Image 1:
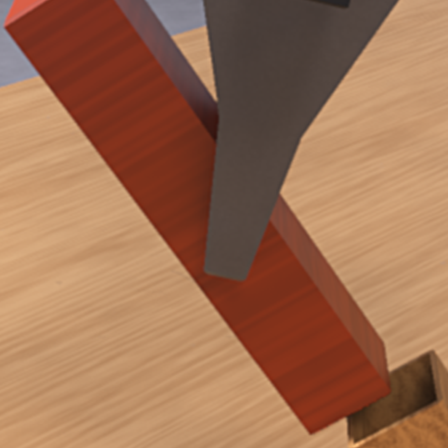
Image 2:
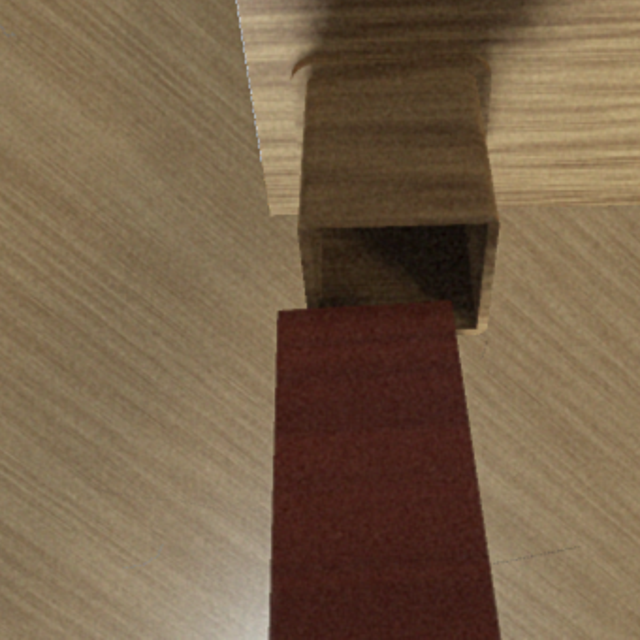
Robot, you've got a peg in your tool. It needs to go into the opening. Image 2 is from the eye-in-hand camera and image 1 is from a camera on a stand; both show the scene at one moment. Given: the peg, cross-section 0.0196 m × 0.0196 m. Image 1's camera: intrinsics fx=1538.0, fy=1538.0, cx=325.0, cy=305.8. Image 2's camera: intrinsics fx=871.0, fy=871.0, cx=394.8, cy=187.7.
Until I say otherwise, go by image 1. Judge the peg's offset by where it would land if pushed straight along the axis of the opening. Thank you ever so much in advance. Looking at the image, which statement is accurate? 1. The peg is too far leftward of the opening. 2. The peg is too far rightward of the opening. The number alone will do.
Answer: 1
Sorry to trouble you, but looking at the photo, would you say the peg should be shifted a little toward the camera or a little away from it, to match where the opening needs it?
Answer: toward
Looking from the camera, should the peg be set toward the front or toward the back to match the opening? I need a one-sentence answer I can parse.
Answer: It should be set toward the front.
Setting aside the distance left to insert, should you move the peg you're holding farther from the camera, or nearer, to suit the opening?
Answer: Nearer
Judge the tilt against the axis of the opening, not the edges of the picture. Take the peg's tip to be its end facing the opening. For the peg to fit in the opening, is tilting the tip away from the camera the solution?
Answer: No
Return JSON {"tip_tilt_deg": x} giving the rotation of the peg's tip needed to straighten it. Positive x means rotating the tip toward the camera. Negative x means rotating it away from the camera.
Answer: {"tip_tilt_deg": 2}
